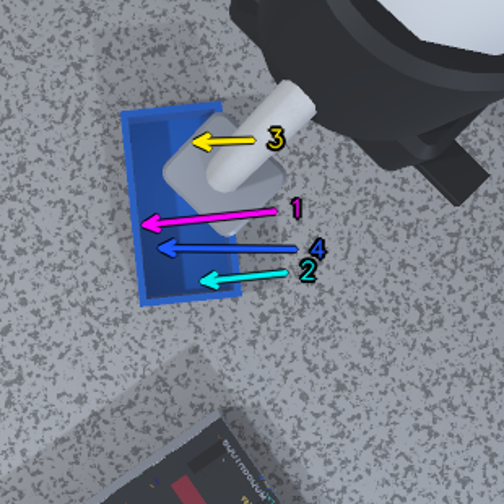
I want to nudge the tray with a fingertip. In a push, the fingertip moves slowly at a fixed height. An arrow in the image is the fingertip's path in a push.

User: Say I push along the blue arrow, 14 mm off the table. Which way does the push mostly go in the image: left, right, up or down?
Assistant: left

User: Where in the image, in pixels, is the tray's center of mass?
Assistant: [180, 205]

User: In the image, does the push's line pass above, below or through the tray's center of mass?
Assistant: Below it

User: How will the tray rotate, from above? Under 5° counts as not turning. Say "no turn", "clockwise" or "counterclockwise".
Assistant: clockwise
